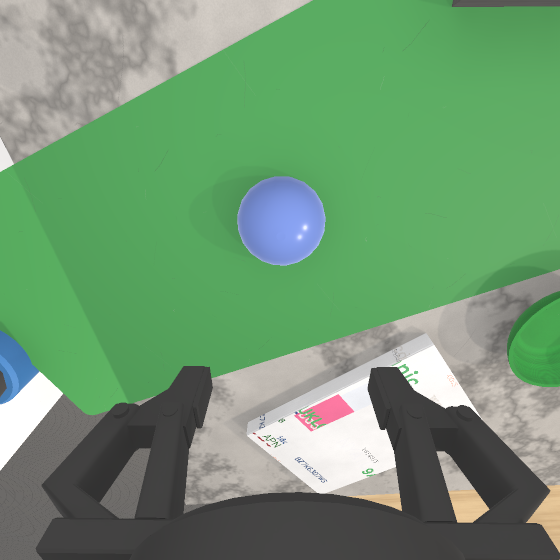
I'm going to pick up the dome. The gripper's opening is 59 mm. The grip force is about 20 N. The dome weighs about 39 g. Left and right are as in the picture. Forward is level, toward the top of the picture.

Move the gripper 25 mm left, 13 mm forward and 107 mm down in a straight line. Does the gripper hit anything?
Yes.
